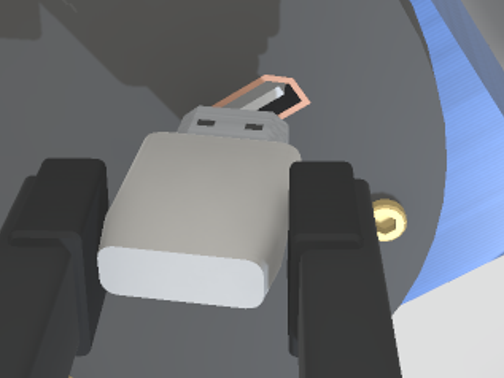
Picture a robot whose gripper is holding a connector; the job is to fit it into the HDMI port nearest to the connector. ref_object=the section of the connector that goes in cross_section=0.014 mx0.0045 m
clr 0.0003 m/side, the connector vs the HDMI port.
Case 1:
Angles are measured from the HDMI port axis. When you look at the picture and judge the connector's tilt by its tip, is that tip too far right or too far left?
The tip is too far right.

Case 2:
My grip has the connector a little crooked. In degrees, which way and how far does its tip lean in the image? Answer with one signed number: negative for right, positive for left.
-5°

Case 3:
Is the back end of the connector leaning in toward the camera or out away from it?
away

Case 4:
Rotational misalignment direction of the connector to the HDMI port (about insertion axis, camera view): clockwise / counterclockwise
clockwise

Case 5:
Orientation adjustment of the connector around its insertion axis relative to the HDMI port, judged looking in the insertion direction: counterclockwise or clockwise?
counterclockwise

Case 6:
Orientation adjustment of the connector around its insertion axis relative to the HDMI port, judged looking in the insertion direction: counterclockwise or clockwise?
counterclockwise

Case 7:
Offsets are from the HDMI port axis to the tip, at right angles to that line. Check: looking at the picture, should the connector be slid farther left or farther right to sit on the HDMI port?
Farther right
